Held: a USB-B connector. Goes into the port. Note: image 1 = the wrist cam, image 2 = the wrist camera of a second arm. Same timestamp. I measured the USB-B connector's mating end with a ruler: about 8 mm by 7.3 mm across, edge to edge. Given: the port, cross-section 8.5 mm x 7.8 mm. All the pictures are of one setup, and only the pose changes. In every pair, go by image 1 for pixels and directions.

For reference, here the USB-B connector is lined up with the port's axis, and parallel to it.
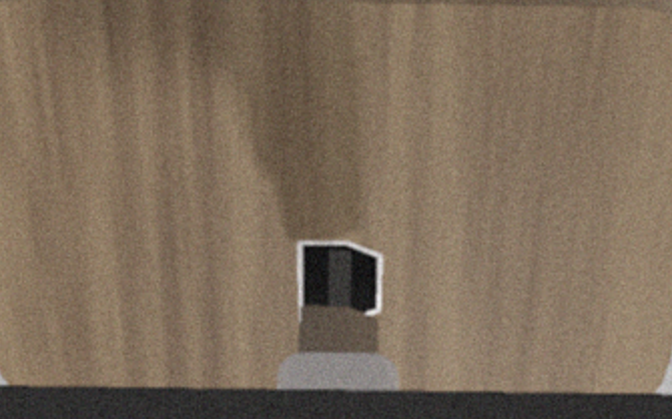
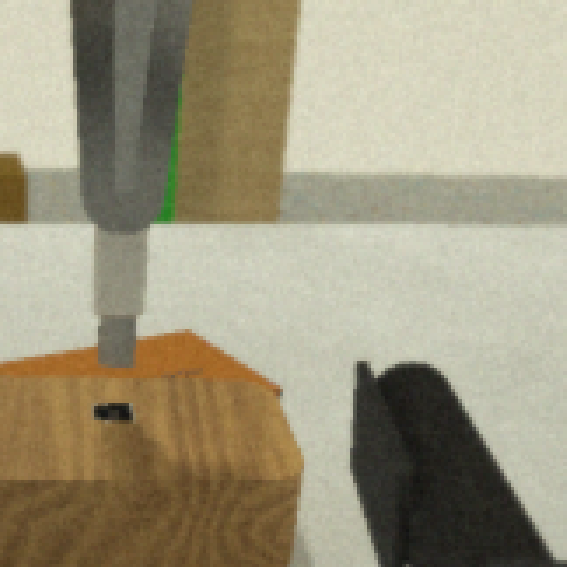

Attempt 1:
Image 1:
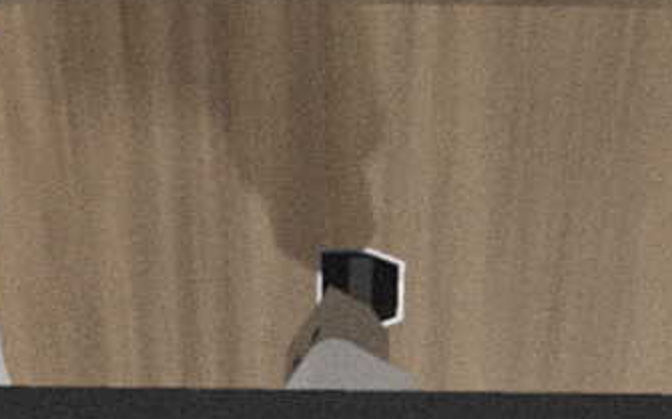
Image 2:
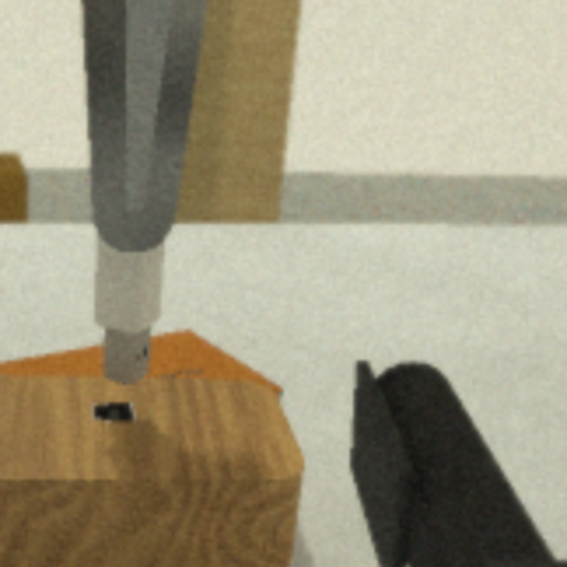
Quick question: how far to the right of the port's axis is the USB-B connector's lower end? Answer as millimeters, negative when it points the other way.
-2
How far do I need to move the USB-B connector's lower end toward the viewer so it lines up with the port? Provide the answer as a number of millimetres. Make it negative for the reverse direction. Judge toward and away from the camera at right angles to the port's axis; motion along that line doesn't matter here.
0
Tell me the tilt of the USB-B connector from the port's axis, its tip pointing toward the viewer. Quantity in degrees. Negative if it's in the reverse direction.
2
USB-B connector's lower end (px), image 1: (340, 333)
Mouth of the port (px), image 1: (360, 290)

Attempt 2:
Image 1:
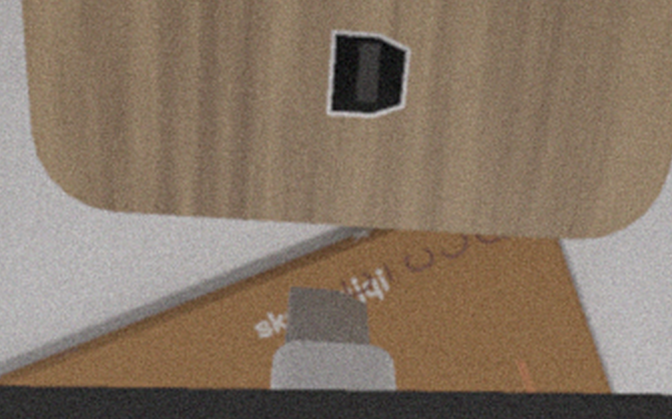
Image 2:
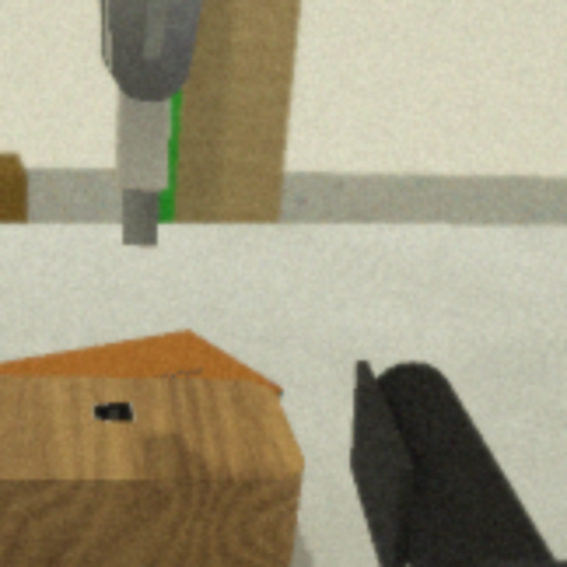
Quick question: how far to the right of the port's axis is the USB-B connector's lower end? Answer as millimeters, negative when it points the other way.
-6
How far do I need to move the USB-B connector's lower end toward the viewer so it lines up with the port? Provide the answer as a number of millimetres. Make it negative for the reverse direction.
11
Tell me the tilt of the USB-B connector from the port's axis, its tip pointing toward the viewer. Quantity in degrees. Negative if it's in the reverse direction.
3
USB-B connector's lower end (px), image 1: (324, 324)
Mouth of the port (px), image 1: (368, 75)
